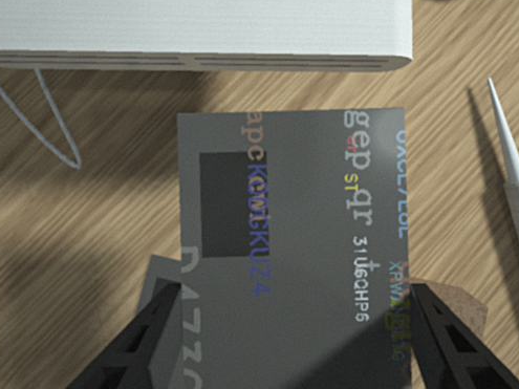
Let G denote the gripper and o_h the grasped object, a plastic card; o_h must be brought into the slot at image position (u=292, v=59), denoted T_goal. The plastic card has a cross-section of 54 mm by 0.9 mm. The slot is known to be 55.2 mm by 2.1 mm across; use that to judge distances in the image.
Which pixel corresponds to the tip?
(290, 110)
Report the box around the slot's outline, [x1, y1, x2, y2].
[194, 57, 388, 62]
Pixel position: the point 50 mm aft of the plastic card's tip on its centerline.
(296, 319)
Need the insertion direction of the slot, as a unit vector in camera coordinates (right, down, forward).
[0.00, -1.00, 0.04]
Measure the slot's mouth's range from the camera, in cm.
10.3 cm
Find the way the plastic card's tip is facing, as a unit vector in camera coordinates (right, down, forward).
[-0.03, -1.00, 0.00]
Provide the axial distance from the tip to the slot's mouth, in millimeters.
16.2 mm
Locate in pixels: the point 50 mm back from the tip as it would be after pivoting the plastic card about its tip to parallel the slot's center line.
(290, 324)
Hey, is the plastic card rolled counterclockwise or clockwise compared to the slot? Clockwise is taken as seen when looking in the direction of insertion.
counterclockwise
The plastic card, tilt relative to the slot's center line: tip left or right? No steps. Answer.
left
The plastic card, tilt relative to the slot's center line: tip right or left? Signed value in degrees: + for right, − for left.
-2
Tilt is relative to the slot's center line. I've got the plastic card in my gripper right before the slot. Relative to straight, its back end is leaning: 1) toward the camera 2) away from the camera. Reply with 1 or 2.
2
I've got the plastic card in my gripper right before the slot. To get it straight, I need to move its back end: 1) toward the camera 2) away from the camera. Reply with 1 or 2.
1
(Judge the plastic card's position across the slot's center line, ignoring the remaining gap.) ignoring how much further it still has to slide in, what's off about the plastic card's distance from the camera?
it's too close
